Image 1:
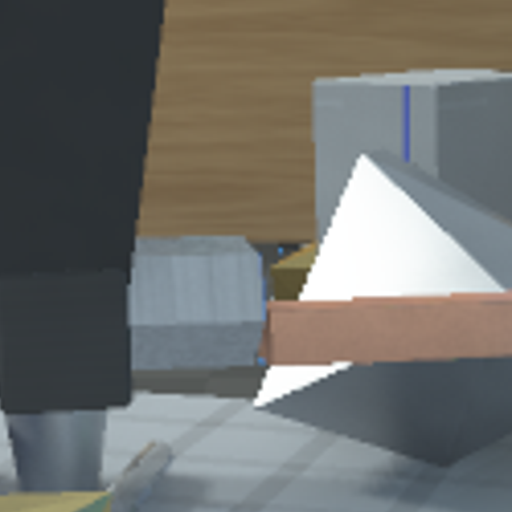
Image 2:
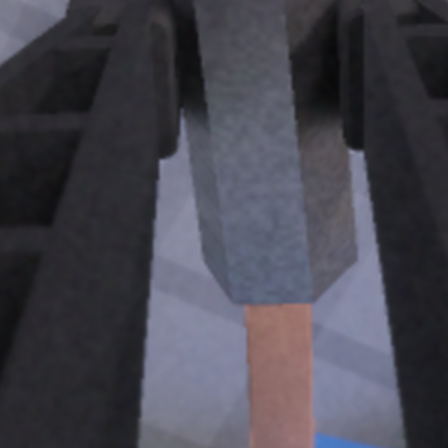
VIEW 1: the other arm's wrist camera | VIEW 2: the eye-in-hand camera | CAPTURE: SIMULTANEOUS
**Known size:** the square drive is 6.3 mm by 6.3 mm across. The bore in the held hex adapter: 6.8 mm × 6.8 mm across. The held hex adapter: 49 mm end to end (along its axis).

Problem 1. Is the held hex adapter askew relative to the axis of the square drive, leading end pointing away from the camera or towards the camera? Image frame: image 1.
away
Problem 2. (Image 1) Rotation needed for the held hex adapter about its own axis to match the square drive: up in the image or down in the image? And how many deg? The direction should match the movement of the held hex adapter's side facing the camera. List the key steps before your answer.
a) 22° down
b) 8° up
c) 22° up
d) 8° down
Across its leading end, its midline runs from (244, 239) to (255, 361)
Matched to the square drive, that would run from (250, 238) to (249, 361)
So it's rolled about 22° up in the image
Answer: a
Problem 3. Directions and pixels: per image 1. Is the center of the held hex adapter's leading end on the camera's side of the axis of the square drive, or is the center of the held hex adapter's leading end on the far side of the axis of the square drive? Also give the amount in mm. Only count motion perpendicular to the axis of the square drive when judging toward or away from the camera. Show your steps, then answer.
Image 1: leading end at (250, 300), square drive at (265, 334)
Image 2: leading end at (280, 263), square drive at (276, 253)
Let g be the gap along the axis, d the offset away from image 1's camera, and s the offset downward in image 1
s ≈ -3.9 mm
In image 1 it looks 1.4 mm out along the axis: 0.98 g + 0.19 d = 1.4
In image 2 it looks 0.4 mm across the axis (right is positive): 0.98 d - 0.2 s = 0.4
Solving: g = 1.5 mm, d = -0.4 mm
Answer: 0.4 mm to the camera's side
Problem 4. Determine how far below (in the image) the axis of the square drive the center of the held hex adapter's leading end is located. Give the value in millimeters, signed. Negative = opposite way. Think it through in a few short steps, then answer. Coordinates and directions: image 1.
Leading end at (250, 300), square drive at (265, 334)
Gap along the axis ≈ 1.5 mm
Pushed straight on, it lands at (264, 299)
Its miss has a component of 35.4 px up in the image
Scale that way ≈ 9.07 px/mm
Offset = 35.4 / 9.07 = 3.9 mm
Answer: -3.9
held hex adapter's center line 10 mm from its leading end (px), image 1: (160, 302)
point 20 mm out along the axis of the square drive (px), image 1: (84, 345)
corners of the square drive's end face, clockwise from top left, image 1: (259, 301), (270, 311), (272, 368), (260, 356)
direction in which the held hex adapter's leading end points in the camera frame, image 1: [1.00, -0.06, 0.08]
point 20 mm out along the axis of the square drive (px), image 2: (270, 67)
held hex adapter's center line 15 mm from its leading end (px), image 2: (265, 124)
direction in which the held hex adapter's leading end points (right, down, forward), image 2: [0.09, 0.92, 0.37]
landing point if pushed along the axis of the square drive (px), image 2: (280, 277)
